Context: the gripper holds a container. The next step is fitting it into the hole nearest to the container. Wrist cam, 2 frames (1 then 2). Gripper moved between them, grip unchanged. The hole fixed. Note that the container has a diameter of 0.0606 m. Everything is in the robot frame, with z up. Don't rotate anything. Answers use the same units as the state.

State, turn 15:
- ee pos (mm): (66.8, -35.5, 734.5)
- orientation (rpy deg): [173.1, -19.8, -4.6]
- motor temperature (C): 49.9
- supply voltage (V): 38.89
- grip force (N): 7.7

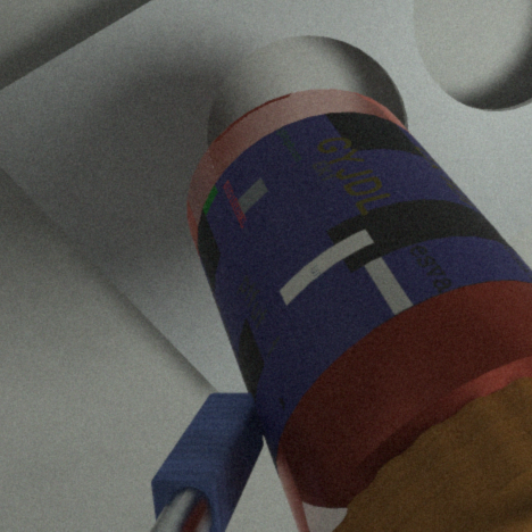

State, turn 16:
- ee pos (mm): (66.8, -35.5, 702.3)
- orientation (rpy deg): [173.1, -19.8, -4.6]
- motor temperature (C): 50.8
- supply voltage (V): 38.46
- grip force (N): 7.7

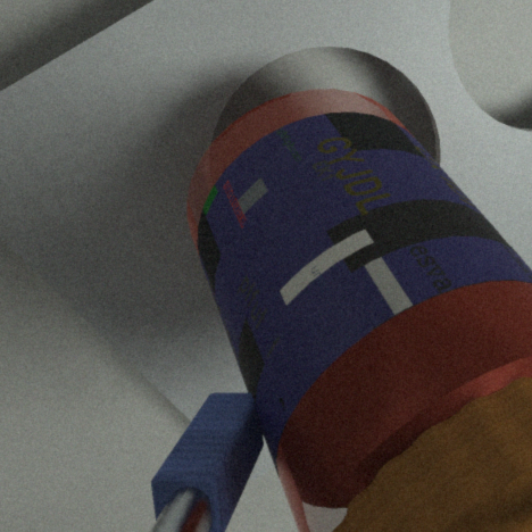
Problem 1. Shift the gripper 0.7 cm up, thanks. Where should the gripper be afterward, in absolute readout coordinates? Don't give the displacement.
(66.8, -35.5, 709.3)
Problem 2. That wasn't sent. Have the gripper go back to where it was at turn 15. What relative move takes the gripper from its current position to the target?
(0.0, 0.0, 32.2)
